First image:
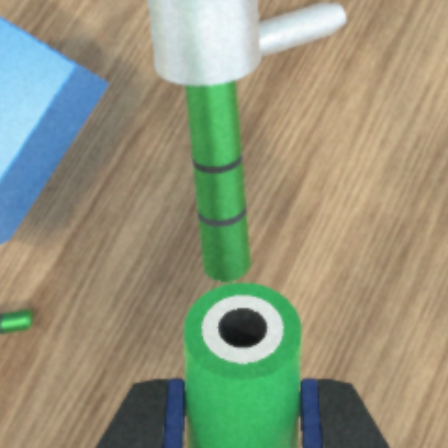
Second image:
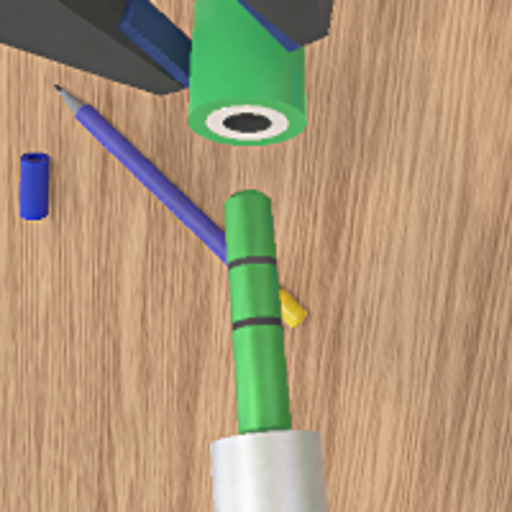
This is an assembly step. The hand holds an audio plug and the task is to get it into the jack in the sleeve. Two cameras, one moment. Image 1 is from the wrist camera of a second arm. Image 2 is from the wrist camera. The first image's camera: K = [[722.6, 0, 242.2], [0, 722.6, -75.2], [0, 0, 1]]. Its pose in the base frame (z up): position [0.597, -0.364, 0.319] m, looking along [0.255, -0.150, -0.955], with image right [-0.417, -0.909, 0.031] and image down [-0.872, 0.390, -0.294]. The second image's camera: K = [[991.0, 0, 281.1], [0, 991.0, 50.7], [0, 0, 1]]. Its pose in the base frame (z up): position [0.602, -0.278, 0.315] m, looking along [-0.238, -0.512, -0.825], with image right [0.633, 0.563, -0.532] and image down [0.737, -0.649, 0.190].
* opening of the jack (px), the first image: (242, 327)
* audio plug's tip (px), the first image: (227, 270)
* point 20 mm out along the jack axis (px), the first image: (242, 207)
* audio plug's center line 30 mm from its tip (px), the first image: (208, 61)
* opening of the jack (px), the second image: (247, 123)
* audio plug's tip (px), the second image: (247, 195)
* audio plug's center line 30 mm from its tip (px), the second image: (266, 439)
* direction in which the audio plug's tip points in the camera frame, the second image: [-0.09, -0.88, 0.47]
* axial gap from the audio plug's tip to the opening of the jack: 11.7 mm
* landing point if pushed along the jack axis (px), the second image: (248, 114)
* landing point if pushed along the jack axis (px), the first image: (228, 340)
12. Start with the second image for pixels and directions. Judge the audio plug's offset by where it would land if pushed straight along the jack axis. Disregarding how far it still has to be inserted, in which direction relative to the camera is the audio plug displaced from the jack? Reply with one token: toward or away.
toward
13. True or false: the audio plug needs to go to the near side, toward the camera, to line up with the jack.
False
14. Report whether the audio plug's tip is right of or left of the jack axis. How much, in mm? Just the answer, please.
right, 0.2 mm
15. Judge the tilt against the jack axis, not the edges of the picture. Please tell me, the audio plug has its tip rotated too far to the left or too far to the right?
Too far to the left.
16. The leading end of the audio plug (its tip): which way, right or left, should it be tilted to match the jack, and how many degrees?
Right, 5°
